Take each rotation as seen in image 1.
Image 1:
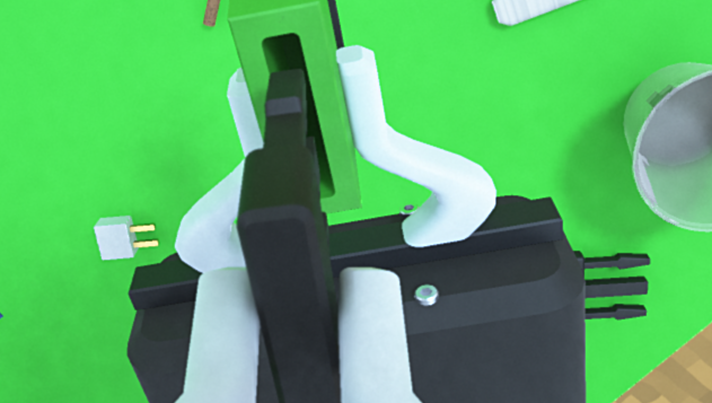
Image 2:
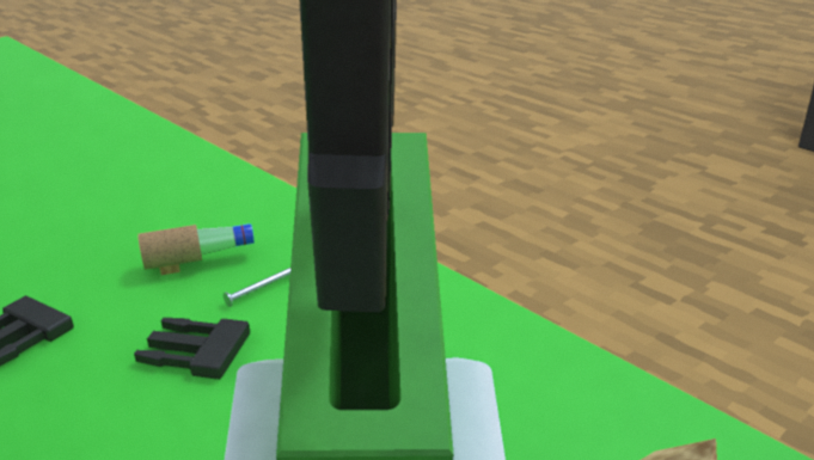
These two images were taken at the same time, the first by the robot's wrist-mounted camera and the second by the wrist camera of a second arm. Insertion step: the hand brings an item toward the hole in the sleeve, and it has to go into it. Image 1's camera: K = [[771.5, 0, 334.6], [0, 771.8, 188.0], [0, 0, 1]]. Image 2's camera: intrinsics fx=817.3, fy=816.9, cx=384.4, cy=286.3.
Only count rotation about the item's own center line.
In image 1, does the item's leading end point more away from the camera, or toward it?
Away

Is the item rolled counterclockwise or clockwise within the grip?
Counterclockwise

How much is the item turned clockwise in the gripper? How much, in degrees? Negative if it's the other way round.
-9
